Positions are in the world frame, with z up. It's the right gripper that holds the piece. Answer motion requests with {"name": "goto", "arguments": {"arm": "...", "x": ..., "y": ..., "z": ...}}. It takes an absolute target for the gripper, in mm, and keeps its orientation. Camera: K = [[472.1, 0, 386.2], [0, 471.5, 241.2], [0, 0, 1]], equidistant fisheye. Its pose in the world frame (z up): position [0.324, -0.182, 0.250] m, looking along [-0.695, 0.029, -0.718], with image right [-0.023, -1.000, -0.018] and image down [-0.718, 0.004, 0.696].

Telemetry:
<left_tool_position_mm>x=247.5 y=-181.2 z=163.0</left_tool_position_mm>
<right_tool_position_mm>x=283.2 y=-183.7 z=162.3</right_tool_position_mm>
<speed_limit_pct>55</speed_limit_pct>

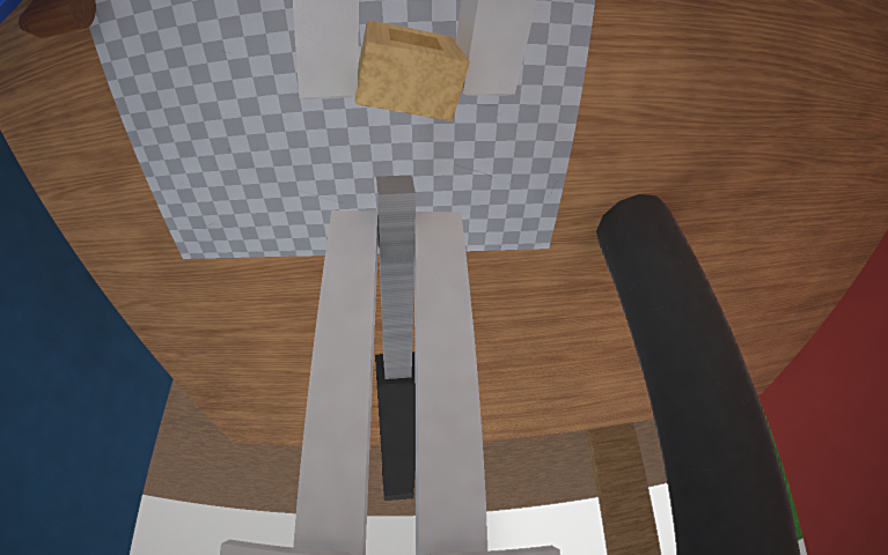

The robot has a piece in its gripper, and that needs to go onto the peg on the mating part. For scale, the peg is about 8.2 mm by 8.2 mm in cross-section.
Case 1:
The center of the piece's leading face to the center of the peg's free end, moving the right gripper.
{"name": "goto", "arguments": {"arm": "right", "x": 262.7, "y": -182.2, "z": 165.7}}

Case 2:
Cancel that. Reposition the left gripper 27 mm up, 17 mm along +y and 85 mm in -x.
{"name": "goto", "arguments": {"arm": "left", "x": 162.5, "y": -164.2, "z": 190.0}}
